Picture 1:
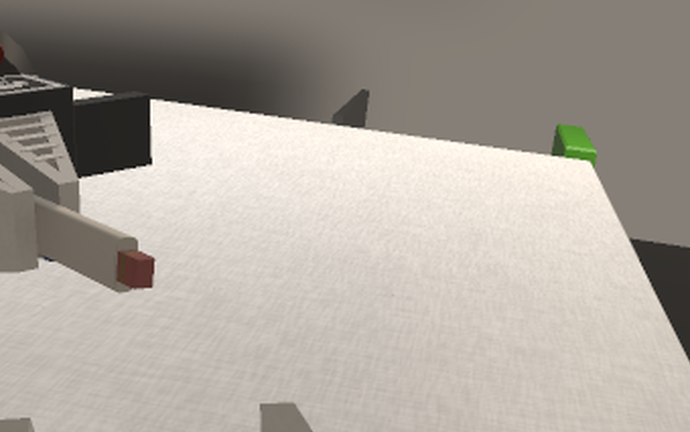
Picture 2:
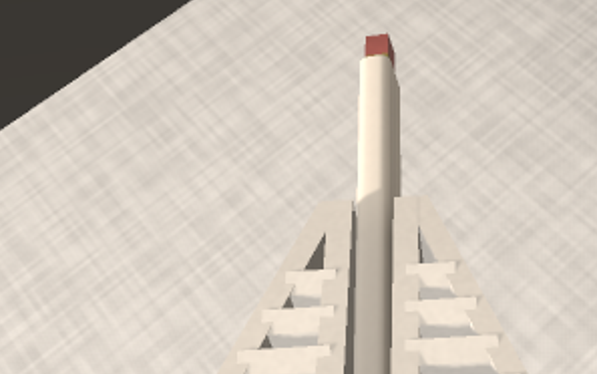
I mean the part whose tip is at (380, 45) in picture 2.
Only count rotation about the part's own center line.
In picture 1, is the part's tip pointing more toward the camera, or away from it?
Toward
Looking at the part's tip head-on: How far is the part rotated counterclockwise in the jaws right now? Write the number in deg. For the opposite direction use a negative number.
-7.1
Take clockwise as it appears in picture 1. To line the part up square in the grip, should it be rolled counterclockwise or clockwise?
Counterclockwise
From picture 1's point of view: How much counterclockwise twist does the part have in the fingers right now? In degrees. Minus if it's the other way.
-7.1
